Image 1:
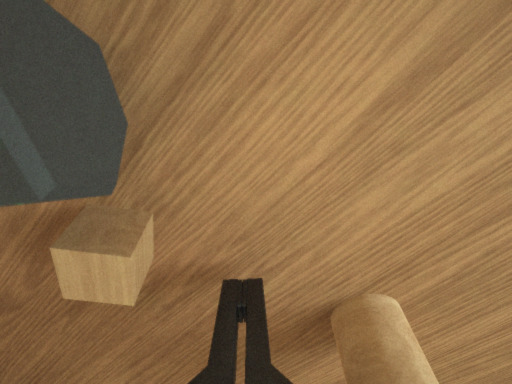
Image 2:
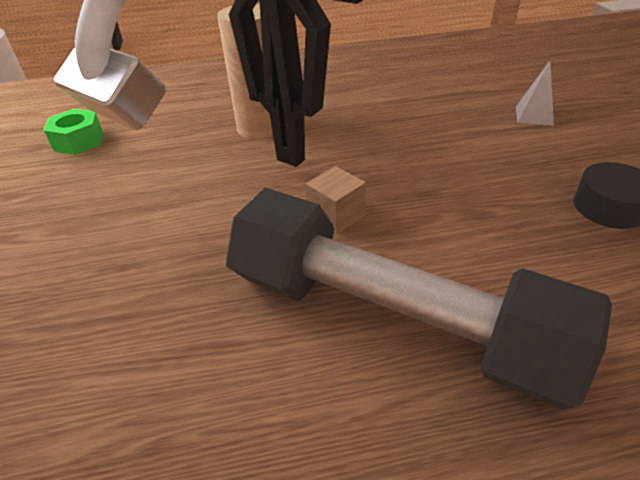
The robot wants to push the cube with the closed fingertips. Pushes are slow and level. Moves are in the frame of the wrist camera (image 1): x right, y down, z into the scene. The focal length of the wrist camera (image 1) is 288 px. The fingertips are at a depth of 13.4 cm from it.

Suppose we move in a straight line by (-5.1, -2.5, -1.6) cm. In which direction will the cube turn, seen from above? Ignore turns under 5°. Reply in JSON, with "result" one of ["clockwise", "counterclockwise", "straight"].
{"result": "counterclockwise"}

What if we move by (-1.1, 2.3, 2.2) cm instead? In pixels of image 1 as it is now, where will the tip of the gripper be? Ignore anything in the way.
(224, 316)
